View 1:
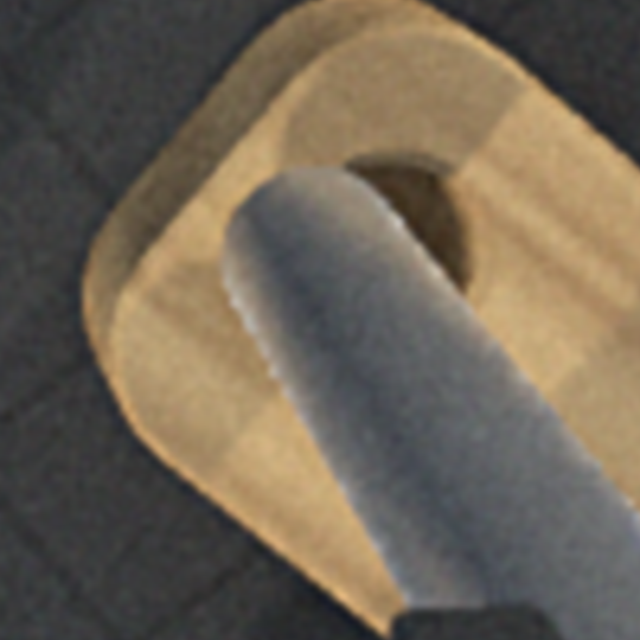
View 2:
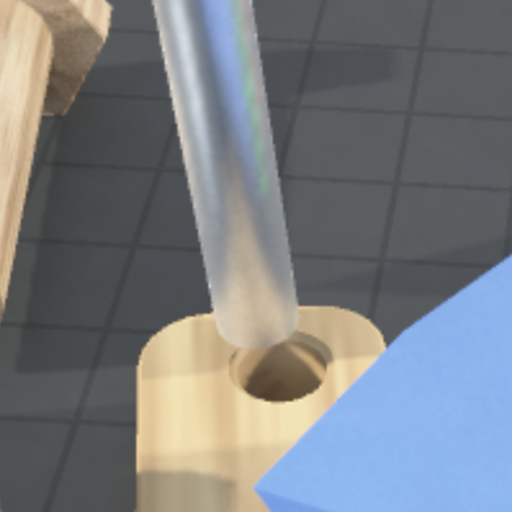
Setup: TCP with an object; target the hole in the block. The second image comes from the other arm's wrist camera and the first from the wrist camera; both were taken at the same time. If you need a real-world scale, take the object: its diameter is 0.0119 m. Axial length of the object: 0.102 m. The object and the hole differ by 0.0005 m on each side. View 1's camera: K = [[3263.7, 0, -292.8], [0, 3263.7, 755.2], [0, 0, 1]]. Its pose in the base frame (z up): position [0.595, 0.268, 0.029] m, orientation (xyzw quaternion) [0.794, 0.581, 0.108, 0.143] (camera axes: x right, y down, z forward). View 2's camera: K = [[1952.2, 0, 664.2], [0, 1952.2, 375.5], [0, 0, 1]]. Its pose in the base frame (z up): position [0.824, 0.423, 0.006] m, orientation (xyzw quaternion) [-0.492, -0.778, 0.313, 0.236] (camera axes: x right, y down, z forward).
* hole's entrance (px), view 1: (387,259)
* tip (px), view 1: (308,252)
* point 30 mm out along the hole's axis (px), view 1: (487,363)
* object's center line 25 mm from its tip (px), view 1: (381,359)
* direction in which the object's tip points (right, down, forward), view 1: [-0.01, -0.40, 0.92]
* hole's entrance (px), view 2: (281,365)
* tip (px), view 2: (258,319)
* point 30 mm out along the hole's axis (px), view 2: (264,204)
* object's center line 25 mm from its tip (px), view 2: (235,189)
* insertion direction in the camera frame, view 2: [-0.06, 0.72, 0.69]
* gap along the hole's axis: 4.1 mm
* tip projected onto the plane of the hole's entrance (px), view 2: (260,340)
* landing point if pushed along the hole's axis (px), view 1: (297,240)
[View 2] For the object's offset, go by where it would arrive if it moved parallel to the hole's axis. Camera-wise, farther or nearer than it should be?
Farther
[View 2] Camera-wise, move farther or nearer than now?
Nearer
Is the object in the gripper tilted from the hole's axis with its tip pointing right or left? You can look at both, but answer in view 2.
right
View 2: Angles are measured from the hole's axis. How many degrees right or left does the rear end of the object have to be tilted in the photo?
2° right.
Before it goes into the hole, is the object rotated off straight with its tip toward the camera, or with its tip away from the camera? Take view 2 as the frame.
It's rotated with its tip away from the camera.
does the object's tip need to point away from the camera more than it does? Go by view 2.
no
